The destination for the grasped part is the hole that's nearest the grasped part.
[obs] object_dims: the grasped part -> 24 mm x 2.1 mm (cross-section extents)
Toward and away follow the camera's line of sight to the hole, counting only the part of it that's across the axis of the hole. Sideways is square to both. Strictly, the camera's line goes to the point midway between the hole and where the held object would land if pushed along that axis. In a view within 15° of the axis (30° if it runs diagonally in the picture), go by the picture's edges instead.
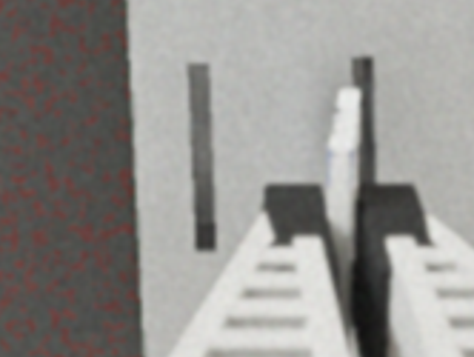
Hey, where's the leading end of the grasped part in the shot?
x=348, y=187
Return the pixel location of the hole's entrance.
x=365, y=152
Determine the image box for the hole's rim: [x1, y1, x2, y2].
[351, 55, 378, 247]
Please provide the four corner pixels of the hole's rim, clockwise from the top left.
x=351, y=56, x=374, y=55, x=378, y=246, x=355, y=247
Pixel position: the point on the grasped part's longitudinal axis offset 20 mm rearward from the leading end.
x=342, y=233
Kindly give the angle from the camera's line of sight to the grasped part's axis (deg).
14 degrees
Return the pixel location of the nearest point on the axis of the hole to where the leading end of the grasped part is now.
x=373, y=168
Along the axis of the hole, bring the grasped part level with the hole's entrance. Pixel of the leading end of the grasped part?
x=340, y=170
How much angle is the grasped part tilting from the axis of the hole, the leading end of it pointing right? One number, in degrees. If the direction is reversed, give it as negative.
7
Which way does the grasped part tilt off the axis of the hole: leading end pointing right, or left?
Right
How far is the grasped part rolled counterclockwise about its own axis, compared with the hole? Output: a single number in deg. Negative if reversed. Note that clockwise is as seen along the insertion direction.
-2
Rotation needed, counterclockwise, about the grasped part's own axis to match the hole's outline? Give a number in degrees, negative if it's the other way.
2
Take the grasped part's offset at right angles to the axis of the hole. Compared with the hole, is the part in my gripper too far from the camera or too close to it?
It's too far from the camera.
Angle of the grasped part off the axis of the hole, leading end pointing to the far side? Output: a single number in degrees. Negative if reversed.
4
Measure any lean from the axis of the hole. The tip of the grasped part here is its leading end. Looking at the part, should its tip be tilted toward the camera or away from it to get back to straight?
toward
